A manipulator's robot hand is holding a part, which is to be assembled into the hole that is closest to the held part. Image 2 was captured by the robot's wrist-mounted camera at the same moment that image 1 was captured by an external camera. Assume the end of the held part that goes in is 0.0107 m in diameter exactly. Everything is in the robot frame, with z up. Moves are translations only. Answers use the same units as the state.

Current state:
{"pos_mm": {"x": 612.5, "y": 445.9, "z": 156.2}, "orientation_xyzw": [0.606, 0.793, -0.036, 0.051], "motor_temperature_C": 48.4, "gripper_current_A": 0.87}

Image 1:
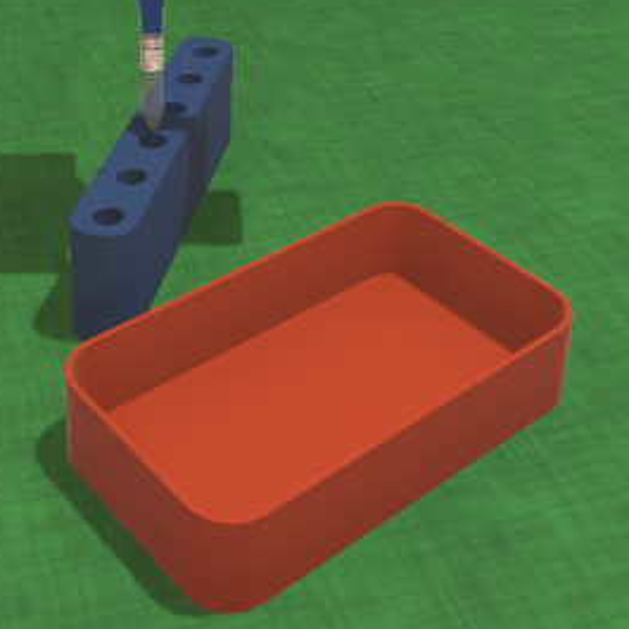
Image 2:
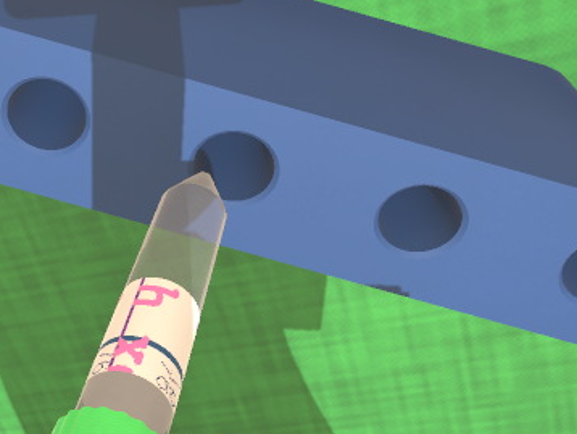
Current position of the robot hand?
{"x": 612.5, "y": 445.9, "z": 156.2}

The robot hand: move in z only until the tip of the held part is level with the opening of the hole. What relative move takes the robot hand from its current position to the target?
{"x": 0.0, "y": 0.0, "z": -3.1}
